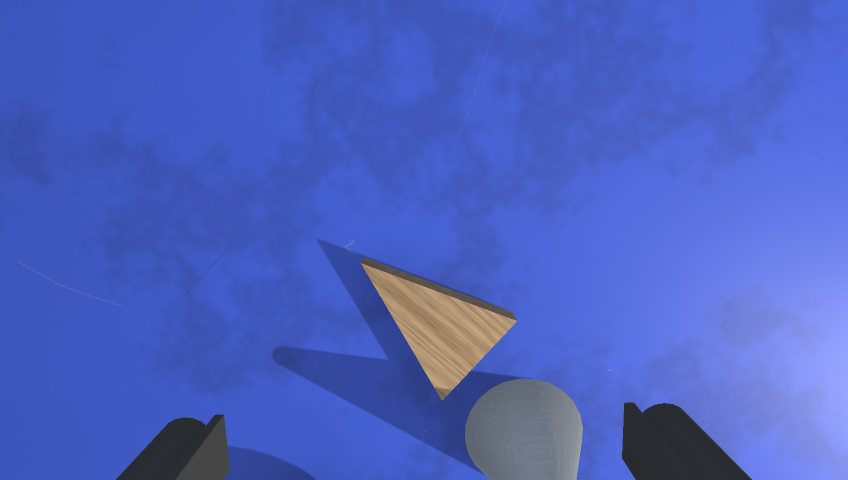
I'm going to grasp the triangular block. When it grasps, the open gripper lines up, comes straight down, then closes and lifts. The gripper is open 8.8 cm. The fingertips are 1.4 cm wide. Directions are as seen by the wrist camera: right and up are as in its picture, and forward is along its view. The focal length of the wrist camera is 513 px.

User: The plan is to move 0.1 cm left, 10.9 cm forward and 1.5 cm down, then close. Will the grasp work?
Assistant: No

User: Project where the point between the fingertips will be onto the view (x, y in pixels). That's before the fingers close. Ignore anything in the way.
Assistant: (422, 374)

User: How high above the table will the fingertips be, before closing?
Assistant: 1.4 cm

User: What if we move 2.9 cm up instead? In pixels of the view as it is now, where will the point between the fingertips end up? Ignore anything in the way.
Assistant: (424, 303)

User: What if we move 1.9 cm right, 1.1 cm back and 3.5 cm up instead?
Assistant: (518, 283)

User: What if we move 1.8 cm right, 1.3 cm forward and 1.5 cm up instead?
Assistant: (495, 354)
